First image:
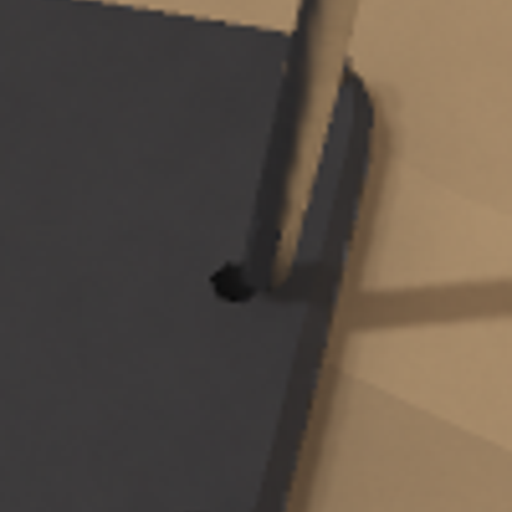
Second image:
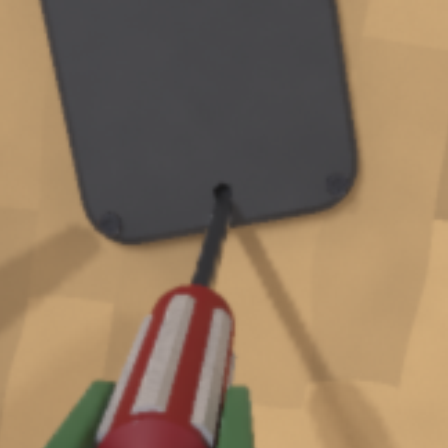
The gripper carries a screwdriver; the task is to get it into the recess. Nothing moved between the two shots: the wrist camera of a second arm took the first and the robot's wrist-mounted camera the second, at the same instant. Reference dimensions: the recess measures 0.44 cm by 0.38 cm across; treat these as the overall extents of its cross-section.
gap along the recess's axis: 2.0 mm
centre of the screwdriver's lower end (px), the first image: (263, 273)

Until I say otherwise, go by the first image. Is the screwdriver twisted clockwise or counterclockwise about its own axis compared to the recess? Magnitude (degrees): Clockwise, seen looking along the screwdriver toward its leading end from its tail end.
Unclear from this view: somewhere between 17.0° clockwise and 14.0° counterclockwise. A closer look or another angle would help.
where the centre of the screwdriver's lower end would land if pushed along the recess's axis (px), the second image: (224, 203)

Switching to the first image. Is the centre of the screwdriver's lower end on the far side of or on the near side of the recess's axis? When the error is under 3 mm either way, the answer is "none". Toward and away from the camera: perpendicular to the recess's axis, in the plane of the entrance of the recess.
none

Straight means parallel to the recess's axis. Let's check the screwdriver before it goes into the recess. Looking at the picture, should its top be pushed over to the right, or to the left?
Left

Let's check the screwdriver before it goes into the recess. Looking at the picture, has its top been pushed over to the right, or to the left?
Right
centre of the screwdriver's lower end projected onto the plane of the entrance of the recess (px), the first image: (263, 287)
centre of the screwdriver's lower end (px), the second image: (224, 204)
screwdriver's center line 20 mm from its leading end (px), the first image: (297, 136)

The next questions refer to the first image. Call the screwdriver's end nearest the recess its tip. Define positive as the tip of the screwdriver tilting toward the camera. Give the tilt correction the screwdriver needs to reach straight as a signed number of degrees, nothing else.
5.4

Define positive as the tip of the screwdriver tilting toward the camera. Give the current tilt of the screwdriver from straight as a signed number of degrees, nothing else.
-5.4
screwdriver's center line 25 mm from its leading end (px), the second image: (217, 231)
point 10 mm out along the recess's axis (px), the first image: (235, 208)
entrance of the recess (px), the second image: (222, 192)
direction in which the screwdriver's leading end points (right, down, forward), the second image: [0.03, -0.37, 0.93]

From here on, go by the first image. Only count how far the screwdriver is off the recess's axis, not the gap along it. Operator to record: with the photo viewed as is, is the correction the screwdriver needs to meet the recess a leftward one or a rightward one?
Leftward

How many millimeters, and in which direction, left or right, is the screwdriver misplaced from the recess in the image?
2.2 mm, right
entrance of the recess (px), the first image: (236, 282)

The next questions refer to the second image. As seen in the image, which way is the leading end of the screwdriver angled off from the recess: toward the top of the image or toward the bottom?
top

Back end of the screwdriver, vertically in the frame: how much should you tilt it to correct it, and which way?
8.2°, up

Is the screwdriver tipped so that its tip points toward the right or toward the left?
Its tip points toward the right.

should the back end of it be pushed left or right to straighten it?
right
